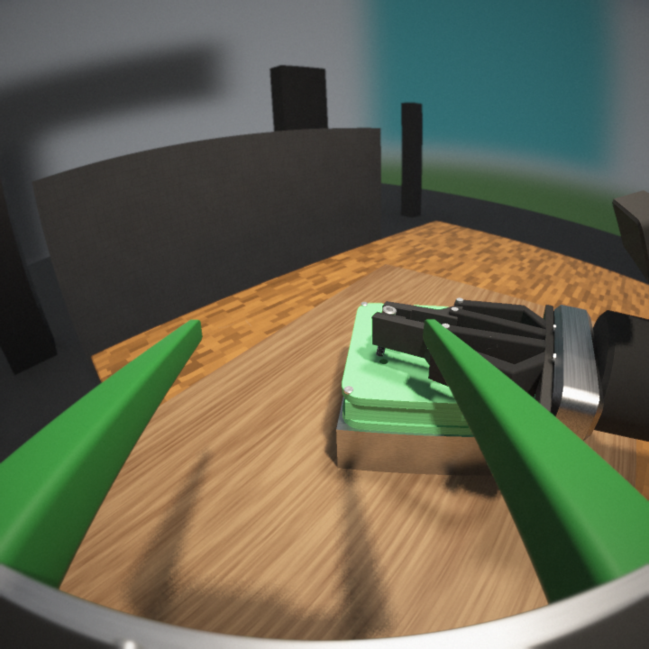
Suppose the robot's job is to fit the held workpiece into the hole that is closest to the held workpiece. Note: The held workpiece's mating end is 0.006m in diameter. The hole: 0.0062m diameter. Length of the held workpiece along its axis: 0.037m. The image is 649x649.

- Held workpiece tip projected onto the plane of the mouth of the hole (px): (379, 358)

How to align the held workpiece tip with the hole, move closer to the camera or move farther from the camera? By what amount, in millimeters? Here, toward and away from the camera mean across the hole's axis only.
Closer, 3.8 mm
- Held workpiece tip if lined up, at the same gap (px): (384, 357)

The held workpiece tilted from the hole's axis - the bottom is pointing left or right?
Left
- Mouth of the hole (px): (383, 361)
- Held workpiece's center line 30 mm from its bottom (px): (387, 318)

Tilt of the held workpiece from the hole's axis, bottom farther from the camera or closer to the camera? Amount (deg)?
Farther, 1°
